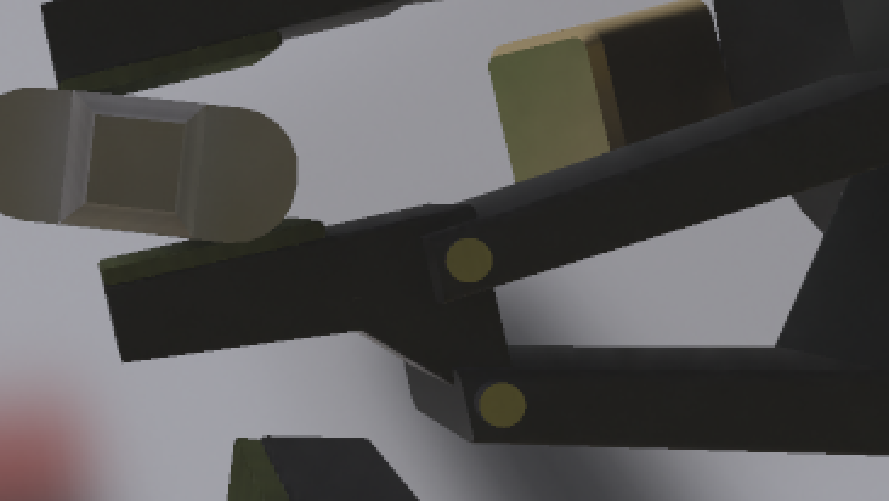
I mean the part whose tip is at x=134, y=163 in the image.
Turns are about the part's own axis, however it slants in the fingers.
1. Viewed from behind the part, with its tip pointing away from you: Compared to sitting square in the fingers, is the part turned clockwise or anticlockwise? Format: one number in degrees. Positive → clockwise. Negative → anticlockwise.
-19
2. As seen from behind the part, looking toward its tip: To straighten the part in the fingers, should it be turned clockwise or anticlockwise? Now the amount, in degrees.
Clockwise, 19°
